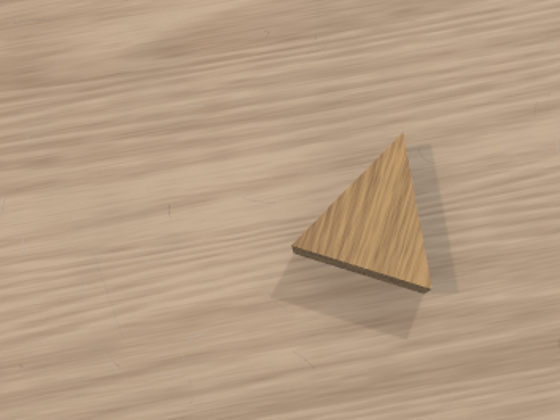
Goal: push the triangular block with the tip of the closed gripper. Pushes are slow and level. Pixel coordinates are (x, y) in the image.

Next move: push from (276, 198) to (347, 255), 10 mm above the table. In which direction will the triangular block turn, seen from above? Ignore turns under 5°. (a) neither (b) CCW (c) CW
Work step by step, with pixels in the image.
In the image, it goes mostly right.
The center of mass is at (373, 226).
The push's line passes below the center of mass.
Pushing right, below the center of mass, turns it counterclockwise.
Answer: b
